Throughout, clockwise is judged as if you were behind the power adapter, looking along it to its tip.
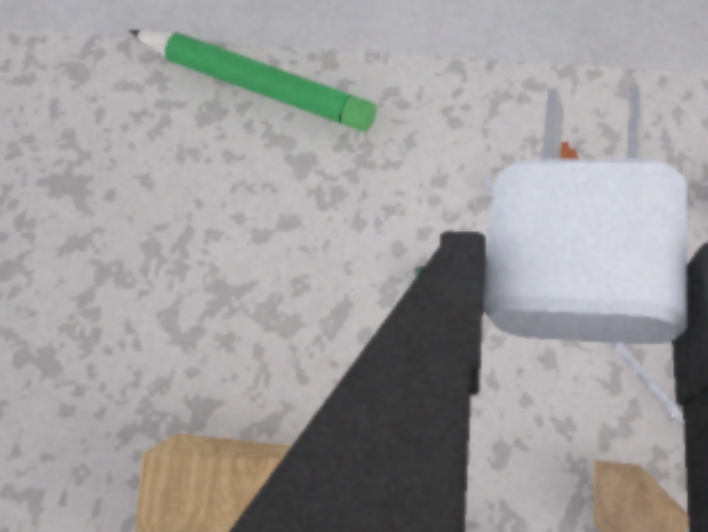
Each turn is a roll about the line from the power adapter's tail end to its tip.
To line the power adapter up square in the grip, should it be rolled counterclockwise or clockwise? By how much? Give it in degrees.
clockwise, 15.2 deg
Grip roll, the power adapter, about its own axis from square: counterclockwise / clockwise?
counterclockwise
